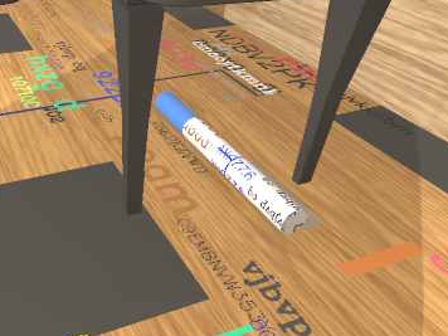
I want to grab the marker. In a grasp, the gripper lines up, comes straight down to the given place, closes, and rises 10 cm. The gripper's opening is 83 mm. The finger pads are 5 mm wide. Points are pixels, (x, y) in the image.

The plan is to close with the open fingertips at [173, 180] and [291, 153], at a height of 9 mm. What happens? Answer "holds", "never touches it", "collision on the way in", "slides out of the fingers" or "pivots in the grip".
holds
